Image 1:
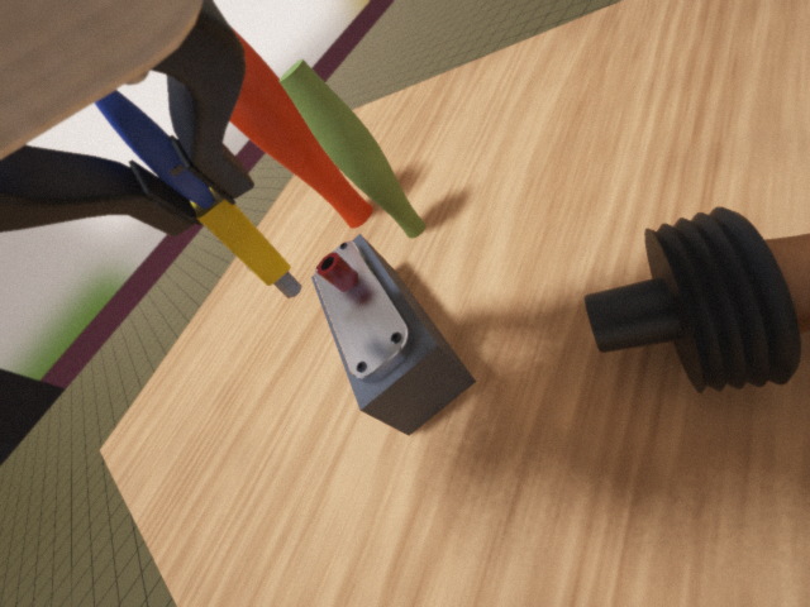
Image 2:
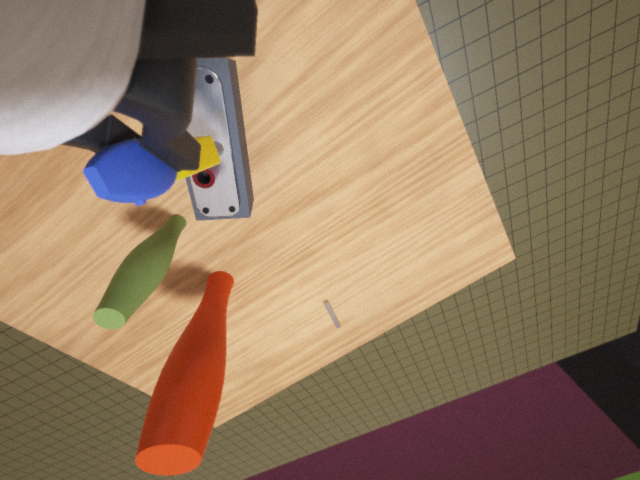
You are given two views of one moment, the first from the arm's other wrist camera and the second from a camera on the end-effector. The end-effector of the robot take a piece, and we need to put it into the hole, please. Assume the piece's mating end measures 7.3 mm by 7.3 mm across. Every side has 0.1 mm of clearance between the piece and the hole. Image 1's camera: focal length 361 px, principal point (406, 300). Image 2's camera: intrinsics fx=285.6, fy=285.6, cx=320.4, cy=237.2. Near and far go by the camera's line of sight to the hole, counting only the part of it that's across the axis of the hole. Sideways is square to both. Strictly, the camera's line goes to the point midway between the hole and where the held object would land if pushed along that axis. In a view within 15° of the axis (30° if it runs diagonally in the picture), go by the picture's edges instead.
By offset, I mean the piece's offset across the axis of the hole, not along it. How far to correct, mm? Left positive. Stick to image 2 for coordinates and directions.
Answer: 13.1 mm
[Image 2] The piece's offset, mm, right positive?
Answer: 13.1 mm
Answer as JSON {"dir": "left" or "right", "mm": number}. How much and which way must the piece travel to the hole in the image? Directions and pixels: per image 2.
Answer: {"dir": "left", "mm": 13.1}
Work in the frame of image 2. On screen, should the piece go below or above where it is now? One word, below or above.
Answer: below
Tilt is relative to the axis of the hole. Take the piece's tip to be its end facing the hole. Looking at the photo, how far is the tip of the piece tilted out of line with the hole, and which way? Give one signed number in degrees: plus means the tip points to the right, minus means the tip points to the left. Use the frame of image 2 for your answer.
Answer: 11°
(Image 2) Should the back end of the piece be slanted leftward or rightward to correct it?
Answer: It should be slanted rightward.
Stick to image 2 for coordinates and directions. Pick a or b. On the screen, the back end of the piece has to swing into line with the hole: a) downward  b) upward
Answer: a
